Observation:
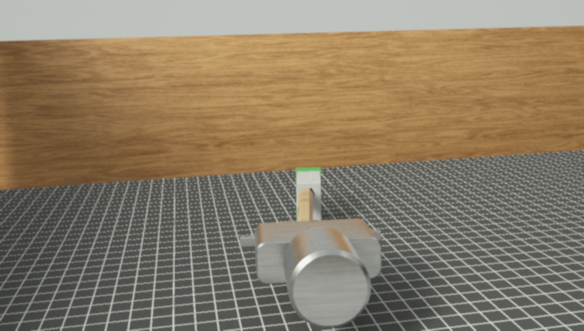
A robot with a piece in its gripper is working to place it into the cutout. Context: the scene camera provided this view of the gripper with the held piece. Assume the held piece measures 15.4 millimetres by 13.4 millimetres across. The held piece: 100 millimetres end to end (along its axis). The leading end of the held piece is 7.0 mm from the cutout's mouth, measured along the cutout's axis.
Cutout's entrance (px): (308, 194)
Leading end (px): (305, 193)
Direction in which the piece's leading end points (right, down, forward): [0.03, -0.29, 0.96]
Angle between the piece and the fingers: 9°
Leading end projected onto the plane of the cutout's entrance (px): (305, 191)
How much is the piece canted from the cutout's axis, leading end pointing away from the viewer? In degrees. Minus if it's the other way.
-3
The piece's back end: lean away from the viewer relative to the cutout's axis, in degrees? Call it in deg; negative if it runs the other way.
3
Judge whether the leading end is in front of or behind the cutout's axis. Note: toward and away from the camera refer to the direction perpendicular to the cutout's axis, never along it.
In front
